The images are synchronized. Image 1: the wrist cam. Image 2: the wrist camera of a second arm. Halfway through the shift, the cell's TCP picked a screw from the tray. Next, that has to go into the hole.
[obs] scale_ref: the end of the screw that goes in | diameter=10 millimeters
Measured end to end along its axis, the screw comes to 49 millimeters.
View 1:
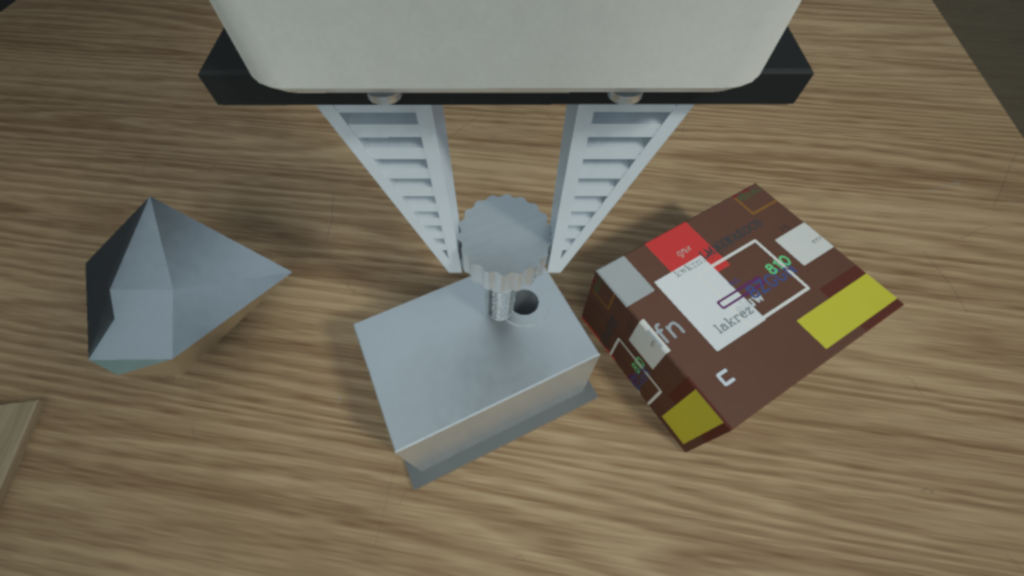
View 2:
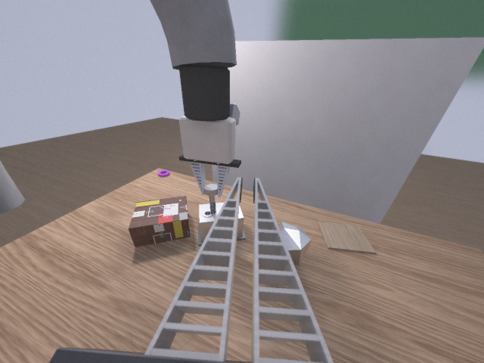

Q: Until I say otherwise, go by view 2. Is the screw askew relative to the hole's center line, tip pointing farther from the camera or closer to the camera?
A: closer
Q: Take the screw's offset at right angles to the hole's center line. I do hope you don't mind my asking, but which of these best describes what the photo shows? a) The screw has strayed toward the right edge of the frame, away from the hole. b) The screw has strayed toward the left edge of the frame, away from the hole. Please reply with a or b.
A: a
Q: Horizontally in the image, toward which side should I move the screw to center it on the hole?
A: The left.
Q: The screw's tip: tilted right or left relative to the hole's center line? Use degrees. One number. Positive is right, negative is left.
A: 1
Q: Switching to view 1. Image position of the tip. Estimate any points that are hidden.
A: (499, 308)
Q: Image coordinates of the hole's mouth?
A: (524, 302)
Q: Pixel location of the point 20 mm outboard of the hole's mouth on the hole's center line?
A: (525, 272)
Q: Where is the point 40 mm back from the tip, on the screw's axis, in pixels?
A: (504, 250)
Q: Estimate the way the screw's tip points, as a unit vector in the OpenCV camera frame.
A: [-0.04, 0.43, 0.90]
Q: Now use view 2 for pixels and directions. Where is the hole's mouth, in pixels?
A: (207, 213)
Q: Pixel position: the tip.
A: (213, 212)
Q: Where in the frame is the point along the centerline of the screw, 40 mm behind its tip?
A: (211, 192)
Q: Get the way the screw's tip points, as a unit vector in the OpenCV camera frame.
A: [-0.01, 0.91, 0.41]
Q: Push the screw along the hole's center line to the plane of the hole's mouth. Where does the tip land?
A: (213, 213)
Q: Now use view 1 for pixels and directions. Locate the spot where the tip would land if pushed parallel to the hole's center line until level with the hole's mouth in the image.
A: (499, 308)
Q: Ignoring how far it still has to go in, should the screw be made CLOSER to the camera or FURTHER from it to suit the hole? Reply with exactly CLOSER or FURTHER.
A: FURTHER
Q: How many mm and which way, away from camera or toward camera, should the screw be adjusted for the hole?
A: 2.7 mm away from the camera.
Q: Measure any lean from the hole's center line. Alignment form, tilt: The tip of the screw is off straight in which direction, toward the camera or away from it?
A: The tip is off straight by 5° away from the camera.
